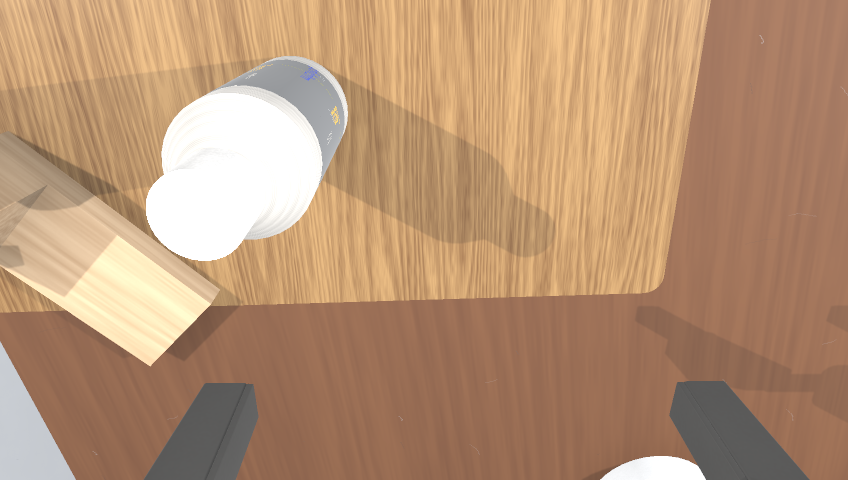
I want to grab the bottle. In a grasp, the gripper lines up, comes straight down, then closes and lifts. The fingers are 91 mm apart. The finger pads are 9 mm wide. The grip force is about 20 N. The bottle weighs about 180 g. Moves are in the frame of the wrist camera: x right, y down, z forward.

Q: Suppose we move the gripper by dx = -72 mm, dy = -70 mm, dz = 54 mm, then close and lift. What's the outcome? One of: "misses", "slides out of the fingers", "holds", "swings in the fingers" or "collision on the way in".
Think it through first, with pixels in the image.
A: Open fingertips: (78, 129) and (368, 129)
Their height above the table: 111 mm
Way in: clear.
The fingers overlap it by 29 mm from their tips.
They meet a corner or a slope.
That's too steep for friction to hold.
Answer: slides out of the fingers

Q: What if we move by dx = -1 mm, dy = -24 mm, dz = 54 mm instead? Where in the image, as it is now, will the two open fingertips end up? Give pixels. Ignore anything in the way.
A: (304, 275) and (594, 275)

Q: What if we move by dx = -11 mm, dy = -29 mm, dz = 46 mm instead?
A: (264, 260) and (566, 260)

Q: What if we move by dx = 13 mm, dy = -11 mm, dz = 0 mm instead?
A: (318, 350) and (733, 349)

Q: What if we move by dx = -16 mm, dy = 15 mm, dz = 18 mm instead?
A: (214, 441) and (578, 439)

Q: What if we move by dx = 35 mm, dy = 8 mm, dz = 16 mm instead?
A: (419, 415) and (785, 413)
